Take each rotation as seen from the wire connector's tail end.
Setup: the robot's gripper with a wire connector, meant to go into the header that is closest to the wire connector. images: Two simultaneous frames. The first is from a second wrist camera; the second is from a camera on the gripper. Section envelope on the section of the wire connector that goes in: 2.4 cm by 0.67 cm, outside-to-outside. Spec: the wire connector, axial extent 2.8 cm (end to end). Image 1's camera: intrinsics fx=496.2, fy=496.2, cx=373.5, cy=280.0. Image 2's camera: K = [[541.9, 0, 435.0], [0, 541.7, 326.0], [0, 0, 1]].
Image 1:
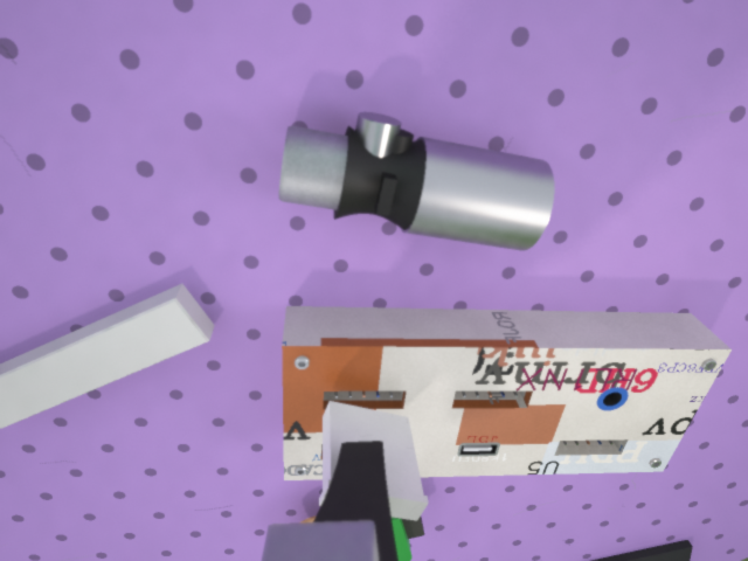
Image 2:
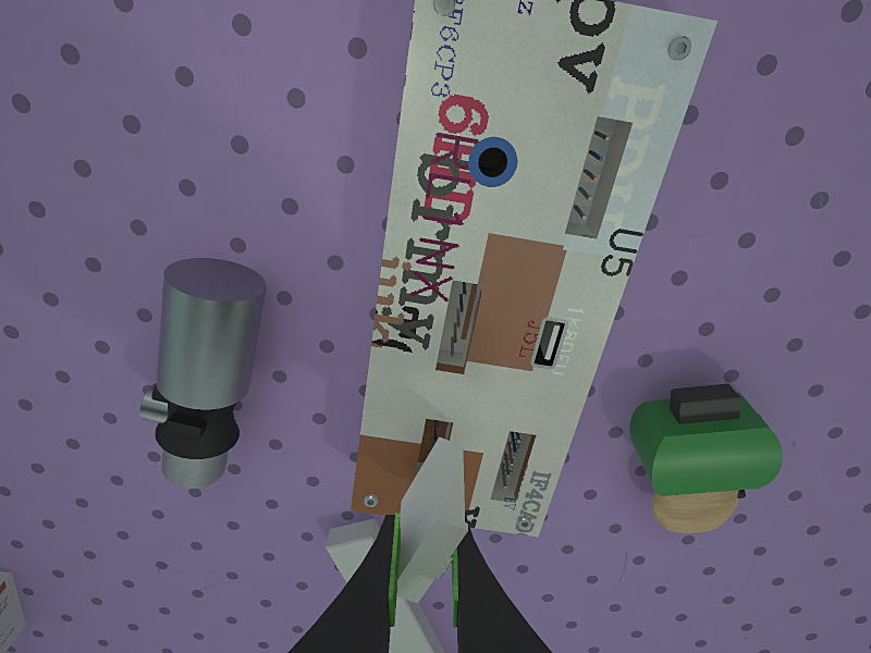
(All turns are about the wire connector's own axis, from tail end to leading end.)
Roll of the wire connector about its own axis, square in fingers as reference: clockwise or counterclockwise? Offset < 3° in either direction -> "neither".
clockwise
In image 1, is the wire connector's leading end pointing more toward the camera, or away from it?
away
